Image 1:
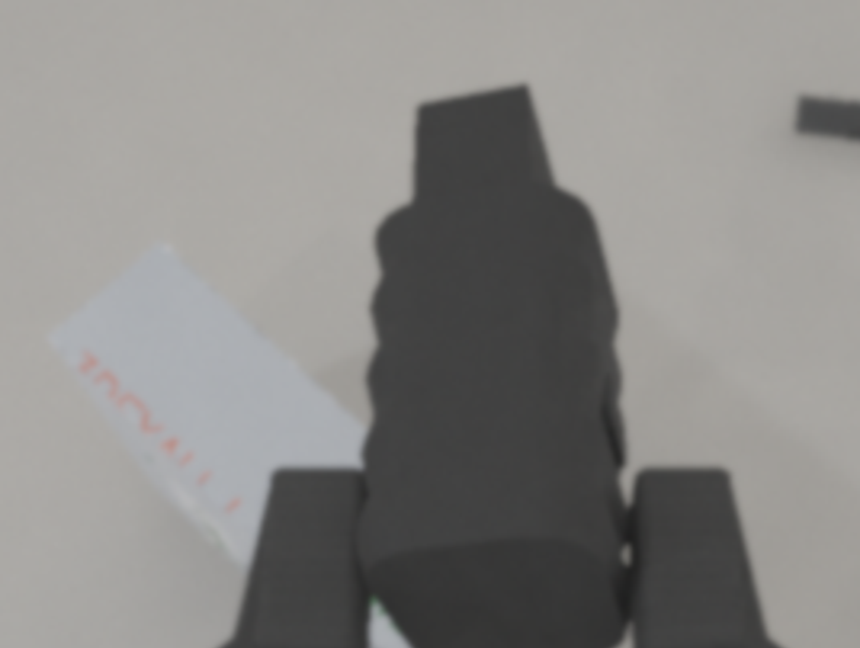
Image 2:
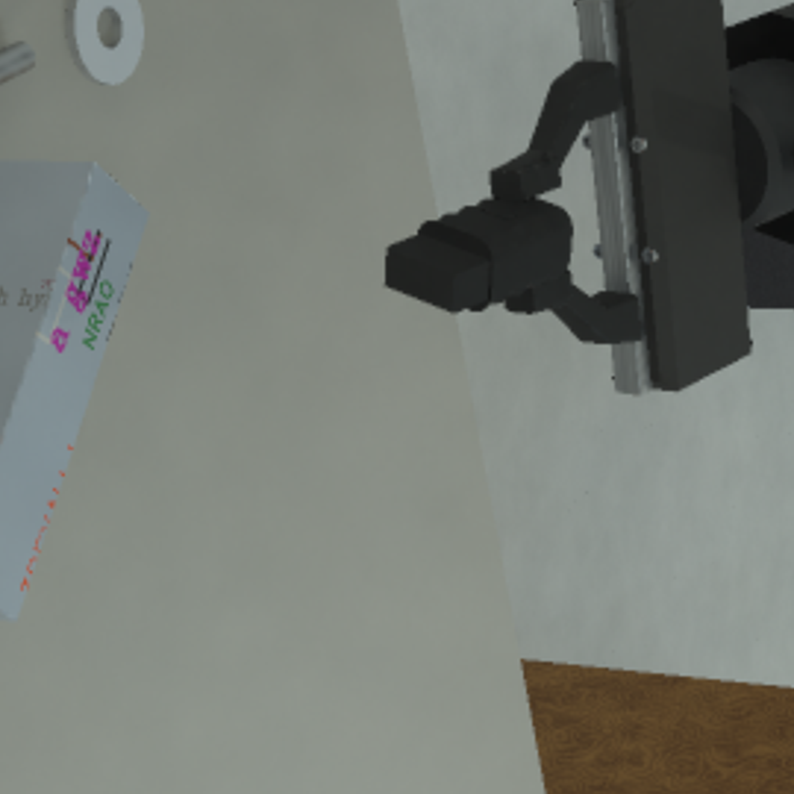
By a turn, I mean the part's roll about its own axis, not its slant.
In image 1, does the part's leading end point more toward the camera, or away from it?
Away
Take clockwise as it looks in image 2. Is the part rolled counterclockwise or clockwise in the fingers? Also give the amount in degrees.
Clockwise, 13°
